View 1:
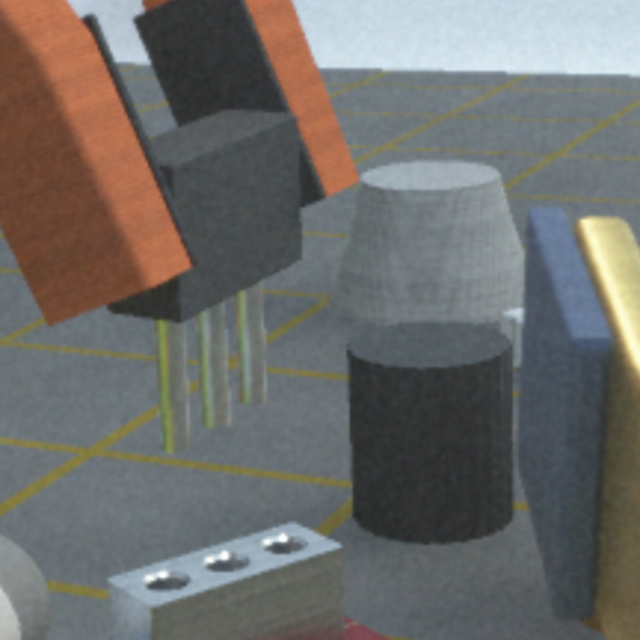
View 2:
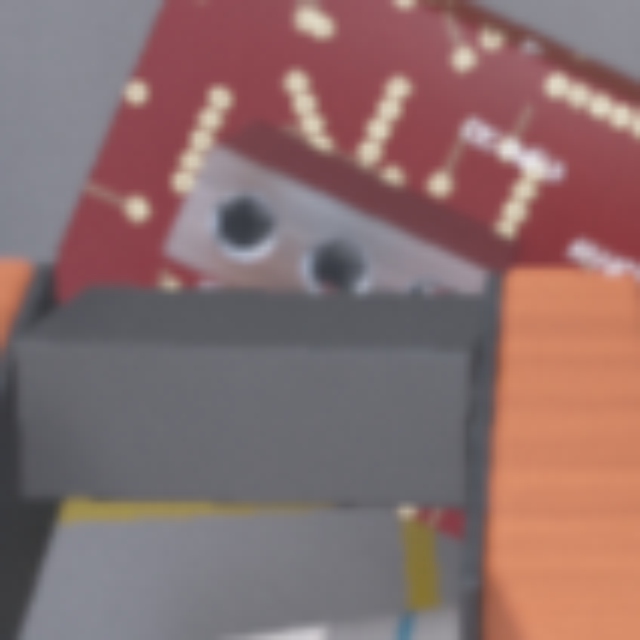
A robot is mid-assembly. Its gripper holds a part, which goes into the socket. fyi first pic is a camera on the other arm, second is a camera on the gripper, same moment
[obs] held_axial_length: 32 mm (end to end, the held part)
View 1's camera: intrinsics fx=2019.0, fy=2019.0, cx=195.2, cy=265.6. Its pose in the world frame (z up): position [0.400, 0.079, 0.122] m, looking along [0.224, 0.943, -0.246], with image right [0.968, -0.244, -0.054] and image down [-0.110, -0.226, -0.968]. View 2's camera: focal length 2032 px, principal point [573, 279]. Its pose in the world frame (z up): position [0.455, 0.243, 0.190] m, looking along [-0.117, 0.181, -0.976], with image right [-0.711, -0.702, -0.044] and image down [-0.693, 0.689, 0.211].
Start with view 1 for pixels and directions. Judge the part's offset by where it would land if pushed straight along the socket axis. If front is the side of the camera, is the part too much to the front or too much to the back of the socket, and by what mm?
Too much to the front, 2.1 mm.

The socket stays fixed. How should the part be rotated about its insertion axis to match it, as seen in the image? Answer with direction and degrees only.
clockwise 24 degrees

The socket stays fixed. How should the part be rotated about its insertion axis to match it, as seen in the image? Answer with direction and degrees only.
clockwise 24 degrees

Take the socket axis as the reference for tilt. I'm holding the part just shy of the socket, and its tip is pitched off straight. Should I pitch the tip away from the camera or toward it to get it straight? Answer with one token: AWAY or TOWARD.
TOWARD

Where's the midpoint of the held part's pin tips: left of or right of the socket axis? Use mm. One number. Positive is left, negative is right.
+0.3

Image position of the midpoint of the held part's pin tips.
[215, 423]

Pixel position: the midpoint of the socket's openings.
[226, 562]

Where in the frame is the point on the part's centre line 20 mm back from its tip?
[206, 246]

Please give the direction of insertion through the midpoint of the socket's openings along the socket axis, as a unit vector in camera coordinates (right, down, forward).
[0.05, 0.97, 0.25]

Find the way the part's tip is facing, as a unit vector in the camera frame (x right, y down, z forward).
[0.05, 0.96, 0.28]

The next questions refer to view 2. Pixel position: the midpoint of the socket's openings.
[336, 268]

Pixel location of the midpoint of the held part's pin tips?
[324, 307]

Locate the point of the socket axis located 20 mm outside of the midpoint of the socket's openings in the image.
[290, 327]

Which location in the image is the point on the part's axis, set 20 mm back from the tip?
[278, 374]

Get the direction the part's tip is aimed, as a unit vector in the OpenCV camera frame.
[0.02, -0.19, 0.98]

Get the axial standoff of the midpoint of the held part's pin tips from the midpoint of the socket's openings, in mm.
17.2 mm

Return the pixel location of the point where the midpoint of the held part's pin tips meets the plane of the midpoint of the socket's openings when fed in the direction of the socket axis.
[360, 258]

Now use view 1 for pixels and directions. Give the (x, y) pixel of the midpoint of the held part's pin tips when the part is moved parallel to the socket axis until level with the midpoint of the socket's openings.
[223, 569]
